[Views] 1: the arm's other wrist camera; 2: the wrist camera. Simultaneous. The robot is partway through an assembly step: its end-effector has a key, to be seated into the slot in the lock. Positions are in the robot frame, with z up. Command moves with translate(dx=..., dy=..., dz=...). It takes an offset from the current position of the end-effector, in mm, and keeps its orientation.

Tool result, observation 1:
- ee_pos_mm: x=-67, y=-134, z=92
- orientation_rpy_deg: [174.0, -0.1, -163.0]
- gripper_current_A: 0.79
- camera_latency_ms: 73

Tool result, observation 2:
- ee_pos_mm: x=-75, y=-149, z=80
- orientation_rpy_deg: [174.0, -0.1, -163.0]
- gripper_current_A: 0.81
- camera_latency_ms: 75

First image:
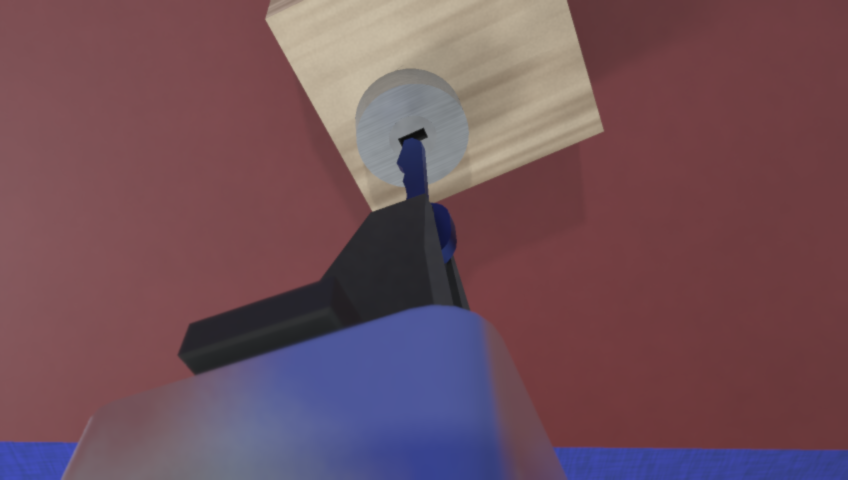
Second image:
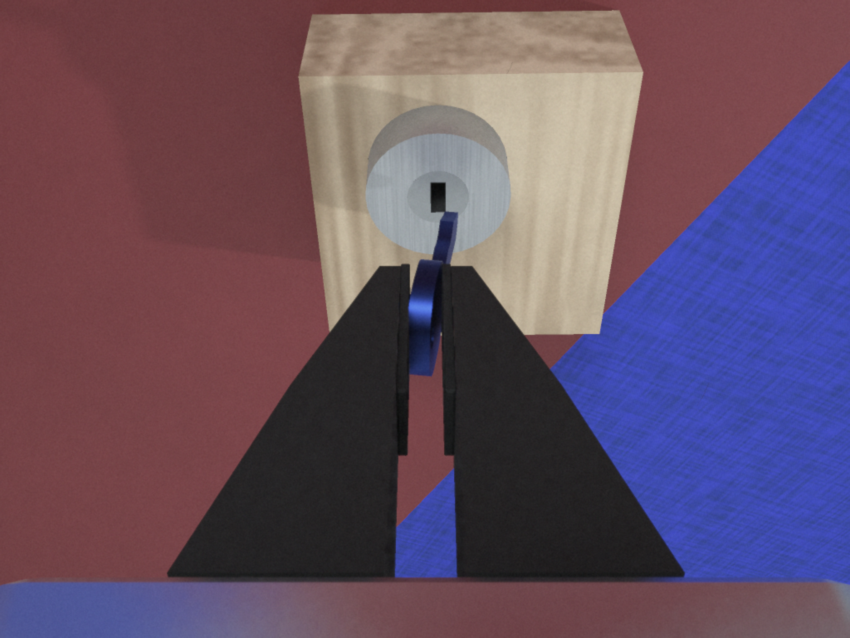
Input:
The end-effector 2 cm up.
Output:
translate(dx=0, dy=0, dz=20)
